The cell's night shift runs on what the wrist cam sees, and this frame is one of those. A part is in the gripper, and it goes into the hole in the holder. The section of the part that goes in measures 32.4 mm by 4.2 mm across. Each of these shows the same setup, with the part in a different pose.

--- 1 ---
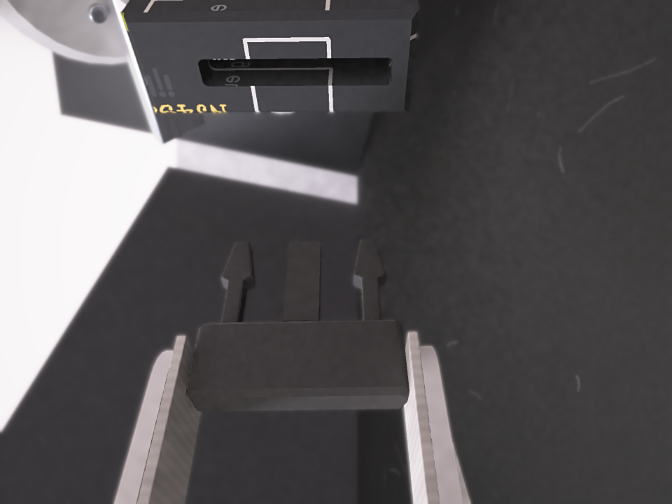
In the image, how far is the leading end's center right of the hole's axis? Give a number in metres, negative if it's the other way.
0.0059

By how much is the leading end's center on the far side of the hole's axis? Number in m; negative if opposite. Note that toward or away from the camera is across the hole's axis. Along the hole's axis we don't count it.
0.0328

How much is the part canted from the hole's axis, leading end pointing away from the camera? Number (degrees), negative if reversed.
0.4

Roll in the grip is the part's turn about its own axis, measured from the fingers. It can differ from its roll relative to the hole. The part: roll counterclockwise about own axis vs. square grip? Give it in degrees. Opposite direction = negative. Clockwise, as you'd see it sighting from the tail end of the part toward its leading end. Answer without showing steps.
0.0

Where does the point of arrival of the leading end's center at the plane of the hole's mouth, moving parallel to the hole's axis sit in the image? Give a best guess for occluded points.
(309, 211)

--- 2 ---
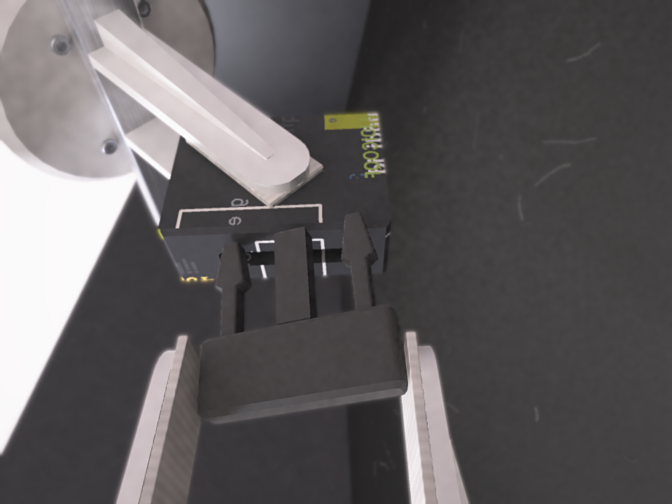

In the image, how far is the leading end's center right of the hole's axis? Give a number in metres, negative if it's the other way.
-0.0008

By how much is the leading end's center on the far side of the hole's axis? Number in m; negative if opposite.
-0.0096

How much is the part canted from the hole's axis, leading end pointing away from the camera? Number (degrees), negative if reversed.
-7.0

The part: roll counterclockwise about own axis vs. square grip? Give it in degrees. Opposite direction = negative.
15.4

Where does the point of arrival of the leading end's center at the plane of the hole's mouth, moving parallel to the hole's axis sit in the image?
(293, 228)

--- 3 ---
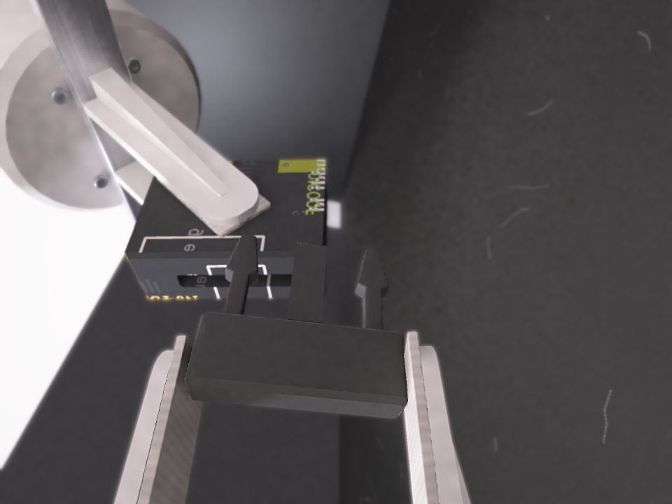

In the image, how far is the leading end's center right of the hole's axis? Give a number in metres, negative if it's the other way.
0.0143

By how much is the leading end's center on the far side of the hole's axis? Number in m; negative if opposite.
-0.0233

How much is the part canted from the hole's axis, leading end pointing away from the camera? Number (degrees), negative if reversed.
0.9

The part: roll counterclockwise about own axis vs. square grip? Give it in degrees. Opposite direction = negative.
-9.6

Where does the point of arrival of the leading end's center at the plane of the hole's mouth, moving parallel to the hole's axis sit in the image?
(312, 223)
